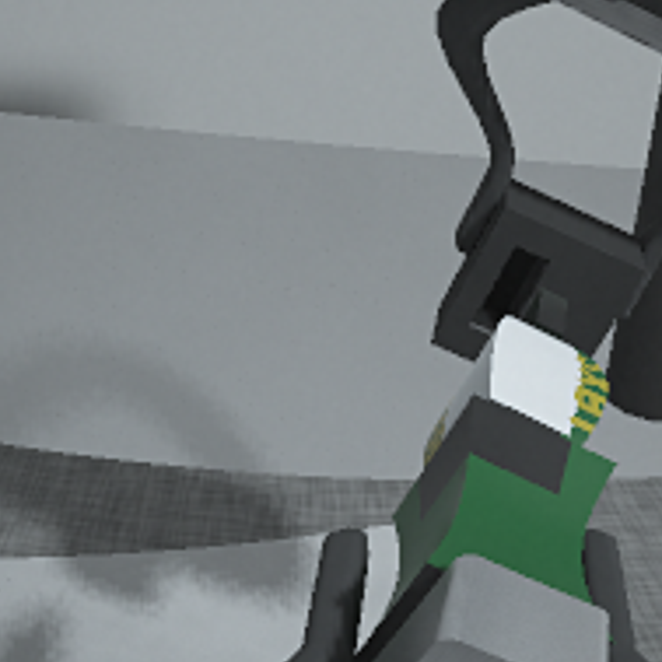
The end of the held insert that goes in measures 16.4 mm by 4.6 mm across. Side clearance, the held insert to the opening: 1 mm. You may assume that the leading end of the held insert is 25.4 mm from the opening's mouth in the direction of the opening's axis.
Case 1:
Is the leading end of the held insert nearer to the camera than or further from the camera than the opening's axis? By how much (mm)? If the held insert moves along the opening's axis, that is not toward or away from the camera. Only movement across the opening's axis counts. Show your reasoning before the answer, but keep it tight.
Tip at [530, 331], opening at [509, 294]
Gap along the axis ≈ 25.4 mm
Pushed straight in, it lands at [531, 263]
Its miss has a component of 30.8 px nearer to the camera
Scale that way ≈ 4.72 px/mm
Offset = 30.8 / 4.72 = 6.5 mm
So: 6.5 mm nearer
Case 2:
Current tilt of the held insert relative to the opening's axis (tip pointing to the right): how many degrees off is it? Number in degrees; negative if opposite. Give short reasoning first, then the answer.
Tip at [530, 331]
50 mm back along its center line: [492, 534]
If it were straight, that would be at [524, 544]
The difference has a component of 32.1 px to the left
At about 8.86 px/mm, that's 32.1 / 8.86 = 3.6 mm
Its rear end leans asin(3.6 / 50) = 4° that way, so its tip points to the right
So: 4
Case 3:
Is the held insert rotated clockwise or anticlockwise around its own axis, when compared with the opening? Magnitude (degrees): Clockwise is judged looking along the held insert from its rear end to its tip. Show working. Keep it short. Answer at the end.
Across its tip, its midline runs from [518, 325] to [542, 337]
Matched to the opening, that would run from [518, 325] to [542, 336]
So it's rolled about 1° clockwise
So: 1° clockwise
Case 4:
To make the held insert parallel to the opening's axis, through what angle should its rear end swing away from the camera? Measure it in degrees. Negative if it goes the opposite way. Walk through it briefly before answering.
If it were straight, the held insert would be seen about 30° from end-on
It's seen about 29° from end-on
Its rear end leans 30 - 29 = 1° nearer to the camera, so its tip points further from the camera
So: 1
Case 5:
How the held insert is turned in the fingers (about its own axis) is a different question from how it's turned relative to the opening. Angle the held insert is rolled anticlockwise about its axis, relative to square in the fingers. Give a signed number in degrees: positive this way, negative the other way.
-27
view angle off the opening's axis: 28°
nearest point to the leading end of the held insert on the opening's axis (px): [504, 364]
